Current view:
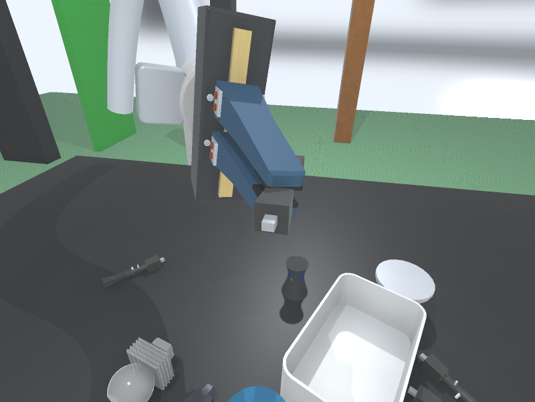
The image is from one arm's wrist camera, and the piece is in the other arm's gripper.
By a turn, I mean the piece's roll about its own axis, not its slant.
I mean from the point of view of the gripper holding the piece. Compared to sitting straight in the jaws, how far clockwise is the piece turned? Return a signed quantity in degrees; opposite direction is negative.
+9.1
